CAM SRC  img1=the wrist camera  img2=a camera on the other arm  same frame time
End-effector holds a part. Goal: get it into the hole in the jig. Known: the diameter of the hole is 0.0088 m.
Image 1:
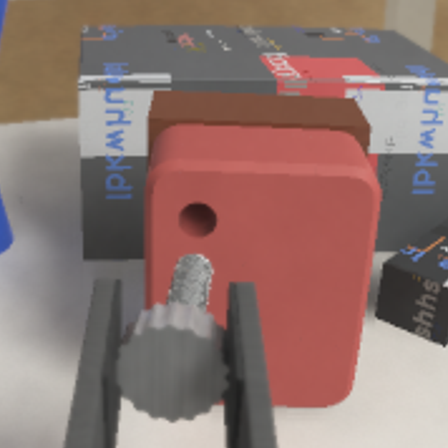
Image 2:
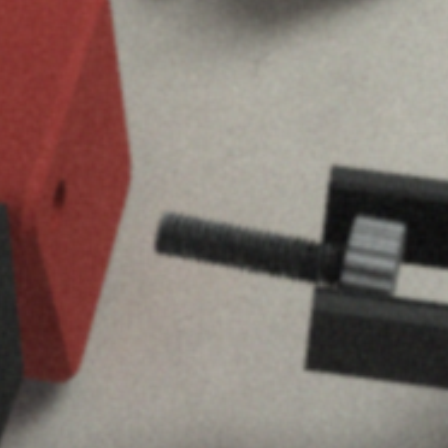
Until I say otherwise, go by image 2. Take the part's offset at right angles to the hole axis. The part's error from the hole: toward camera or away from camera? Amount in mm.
Away from camera, 3 mm.
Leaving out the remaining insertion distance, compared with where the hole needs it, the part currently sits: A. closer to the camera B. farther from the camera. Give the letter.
B
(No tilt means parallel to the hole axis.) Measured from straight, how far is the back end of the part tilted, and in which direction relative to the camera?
4°, toward the camera
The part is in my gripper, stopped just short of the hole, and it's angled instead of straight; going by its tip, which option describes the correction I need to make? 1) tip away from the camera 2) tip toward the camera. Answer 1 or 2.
2
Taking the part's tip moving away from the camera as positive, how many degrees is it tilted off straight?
4°
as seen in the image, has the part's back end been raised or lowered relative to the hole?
it's been lowered.
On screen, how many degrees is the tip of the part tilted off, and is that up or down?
2°, up
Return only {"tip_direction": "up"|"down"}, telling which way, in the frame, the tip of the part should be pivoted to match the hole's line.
{"tip_direction": "down"}
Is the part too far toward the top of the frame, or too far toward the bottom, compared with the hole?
Too far toward the bottom
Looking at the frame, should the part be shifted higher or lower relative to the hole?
Higher
